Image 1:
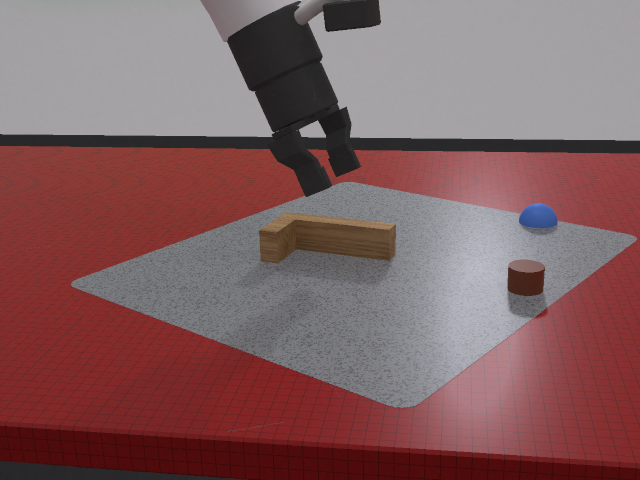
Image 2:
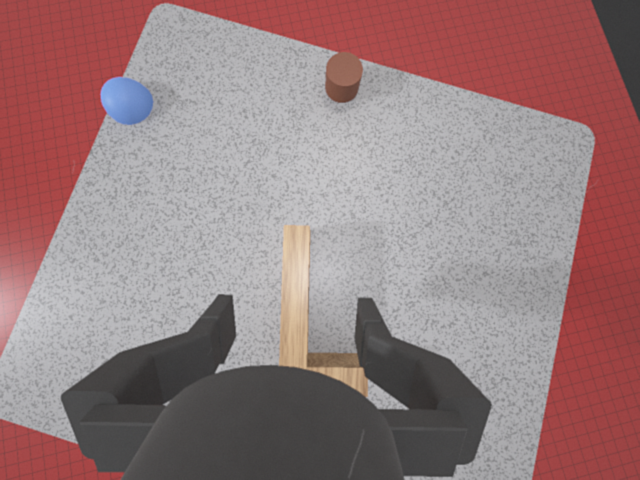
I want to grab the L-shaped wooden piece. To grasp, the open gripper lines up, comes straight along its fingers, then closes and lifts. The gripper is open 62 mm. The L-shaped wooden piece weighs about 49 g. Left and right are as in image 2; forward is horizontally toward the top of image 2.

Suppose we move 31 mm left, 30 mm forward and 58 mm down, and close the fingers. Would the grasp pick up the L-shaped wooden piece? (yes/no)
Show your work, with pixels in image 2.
Open fingertips: (219, 261) and (301, 263)
Their height above the table: 11 mm
Way in: a finger hits the L-shaped wooden piece at (308, 296).
Answer: no

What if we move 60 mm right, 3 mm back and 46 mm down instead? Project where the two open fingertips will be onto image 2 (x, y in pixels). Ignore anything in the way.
(342, 308) and (430, 310)

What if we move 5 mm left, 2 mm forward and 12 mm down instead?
(232, 309) and (342, 311)

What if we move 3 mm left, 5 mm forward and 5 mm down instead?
(232, 304) and (348, 306)
